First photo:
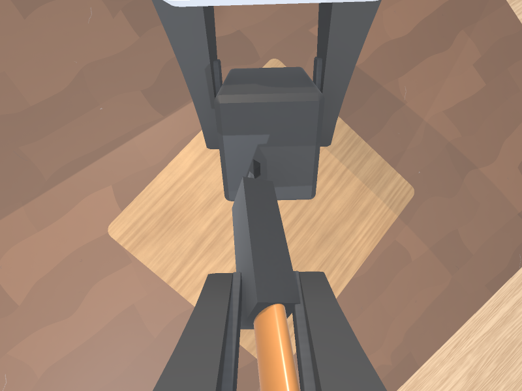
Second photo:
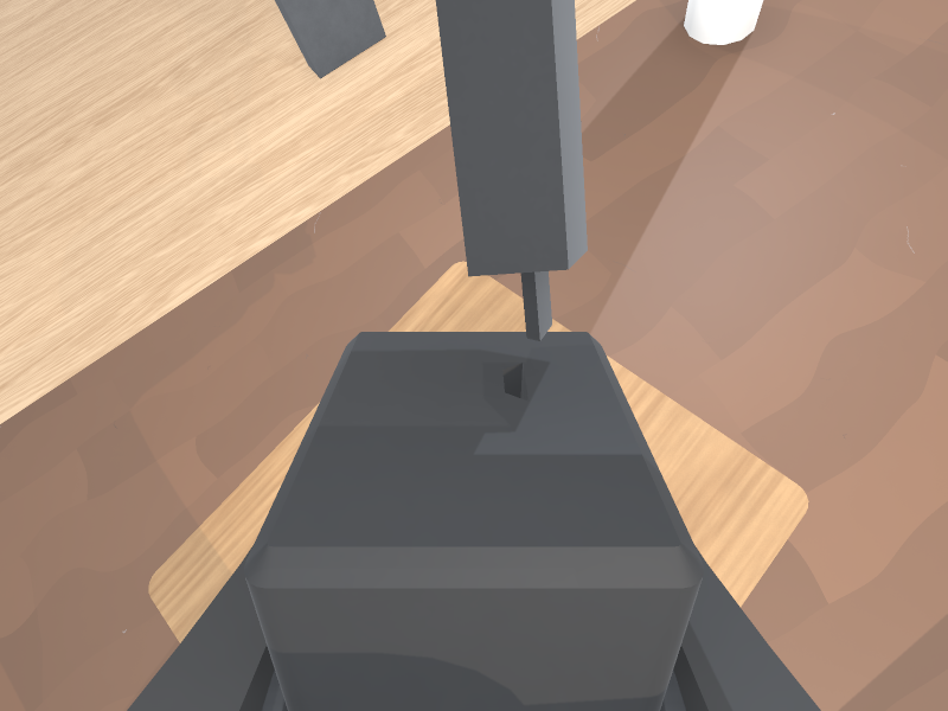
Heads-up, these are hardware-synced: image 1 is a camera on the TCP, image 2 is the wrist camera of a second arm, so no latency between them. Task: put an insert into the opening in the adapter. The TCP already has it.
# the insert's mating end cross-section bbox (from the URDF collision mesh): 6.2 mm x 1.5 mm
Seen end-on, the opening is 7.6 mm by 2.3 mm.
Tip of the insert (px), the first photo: (249,179)
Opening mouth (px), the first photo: (256,169)
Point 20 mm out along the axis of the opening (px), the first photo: (256,205)
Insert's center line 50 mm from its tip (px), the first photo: (275,361)
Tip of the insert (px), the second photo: (539,333)
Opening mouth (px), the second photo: (514,380)
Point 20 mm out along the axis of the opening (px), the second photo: (523,177)
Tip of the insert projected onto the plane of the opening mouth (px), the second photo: (535,378)
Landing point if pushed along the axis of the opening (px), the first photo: (249,171)

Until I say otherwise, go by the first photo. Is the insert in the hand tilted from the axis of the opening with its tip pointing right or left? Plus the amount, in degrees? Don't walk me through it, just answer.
Left, 7.5°

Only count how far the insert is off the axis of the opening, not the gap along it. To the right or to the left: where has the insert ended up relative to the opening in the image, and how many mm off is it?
To the left, 2.2 mm

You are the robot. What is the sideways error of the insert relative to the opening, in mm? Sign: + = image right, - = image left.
-2.2 mm

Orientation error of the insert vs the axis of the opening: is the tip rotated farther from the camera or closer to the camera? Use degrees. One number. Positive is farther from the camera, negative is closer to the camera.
-11.8

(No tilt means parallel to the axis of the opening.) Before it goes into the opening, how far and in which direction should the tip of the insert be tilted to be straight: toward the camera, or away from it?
11.8° away from the camera

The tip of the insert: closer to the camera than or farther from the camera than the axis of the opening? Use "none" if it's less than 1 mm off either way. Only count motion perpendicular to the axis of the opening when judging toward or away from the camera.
none

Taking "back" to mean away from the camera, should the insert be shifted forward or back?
forward

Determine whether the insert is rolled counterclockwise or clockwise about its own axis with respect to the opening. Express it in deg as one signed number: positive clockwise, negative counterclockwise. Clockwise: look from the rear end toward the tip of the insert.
+18.1

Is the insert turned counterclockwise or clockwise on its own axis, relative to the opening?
Clockwise

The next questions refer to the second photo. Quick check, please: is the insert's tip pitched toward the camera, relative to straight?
Yes

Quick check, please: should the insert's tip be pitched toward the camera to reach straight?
No
